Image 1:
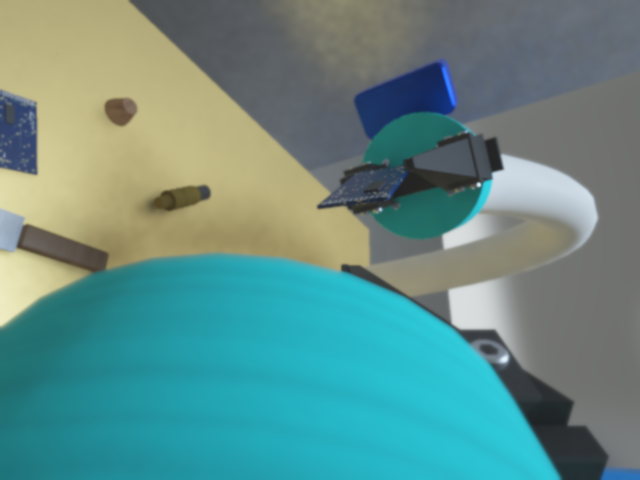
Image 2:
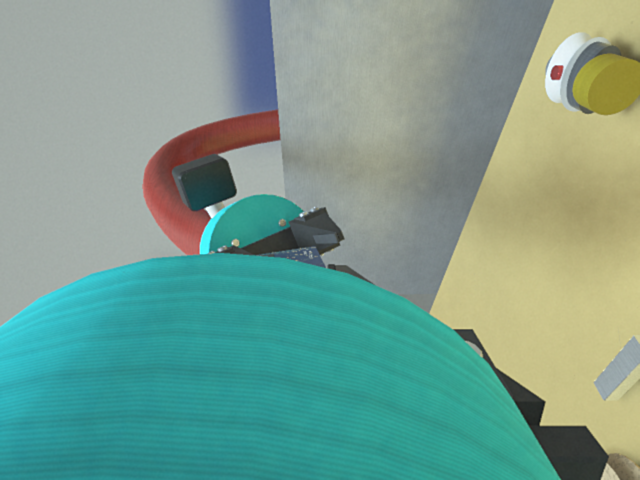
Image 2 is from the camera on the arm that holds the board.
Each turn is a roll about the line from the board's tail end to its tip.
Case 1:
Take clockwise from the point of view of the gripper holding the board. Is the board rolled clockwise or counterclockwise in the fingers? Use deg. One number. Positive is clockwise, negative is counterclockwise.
-8
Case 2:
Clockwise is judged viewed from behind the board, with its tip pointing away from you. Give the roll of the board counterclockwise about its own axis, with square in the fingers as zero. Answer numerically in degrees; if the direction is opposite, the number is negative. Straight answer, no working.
8
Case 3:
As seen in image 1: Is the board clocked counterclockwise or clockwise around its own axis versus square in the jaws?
clockwise
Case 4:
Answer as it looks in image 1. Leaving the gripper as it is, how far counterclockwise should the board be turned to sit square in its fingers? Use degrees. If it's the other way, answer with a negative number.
8
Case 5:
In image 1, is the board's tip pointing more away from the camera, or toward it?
toward
